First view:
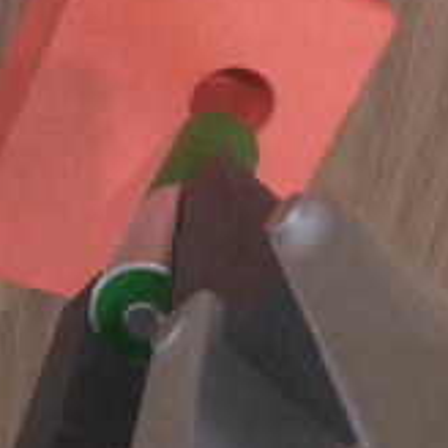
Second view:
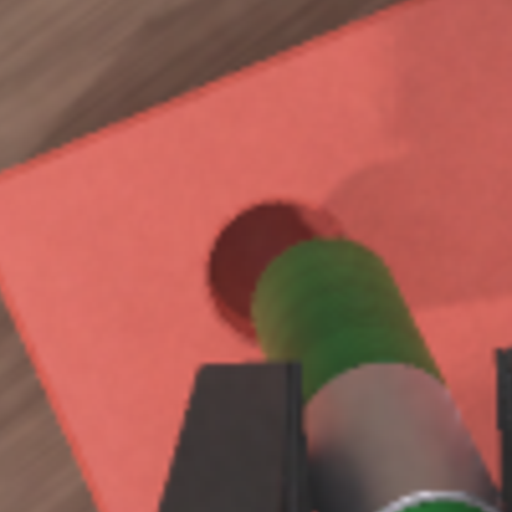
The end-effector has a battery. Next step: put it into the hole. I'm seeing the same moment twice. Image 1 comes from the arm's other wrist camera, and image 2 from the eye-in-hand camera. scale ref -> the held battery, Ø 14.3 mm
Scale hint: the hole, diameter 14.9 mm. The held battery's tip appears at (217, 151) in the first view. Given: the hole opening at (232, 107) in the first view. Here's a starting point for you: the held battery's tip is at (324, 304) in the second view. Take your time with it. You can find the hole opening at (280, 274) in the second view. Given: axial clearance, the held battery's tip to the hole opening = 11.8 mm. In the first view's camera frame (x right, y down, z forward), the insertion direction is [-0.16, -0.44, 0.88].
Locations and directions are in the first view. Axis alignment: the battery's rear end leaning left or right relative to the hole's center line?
left
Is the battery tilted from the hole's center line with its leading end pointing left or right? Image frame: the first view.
right
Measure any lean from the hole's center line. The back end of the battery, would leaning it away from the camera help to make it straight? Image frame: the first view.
Yes
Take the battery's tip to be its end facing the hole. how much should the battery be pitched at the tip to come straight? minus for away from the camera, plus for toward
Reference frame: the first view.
+14°
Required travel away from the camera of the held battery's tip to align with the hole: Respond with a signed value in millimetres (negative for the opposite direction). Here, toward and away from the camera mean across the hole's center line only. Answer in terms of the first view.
-0.1
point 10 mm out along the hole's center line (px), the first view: (241, 138)
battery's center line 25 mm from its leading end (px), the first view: (186, 222)
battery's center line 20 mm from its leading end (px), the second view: (362, 397)
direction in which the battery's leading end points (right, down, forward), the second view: [-0.20, -0.39, 0.90]
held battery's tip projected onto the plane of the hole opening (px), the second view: (318, 293)
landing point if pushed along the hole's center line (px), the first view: (208, 113)
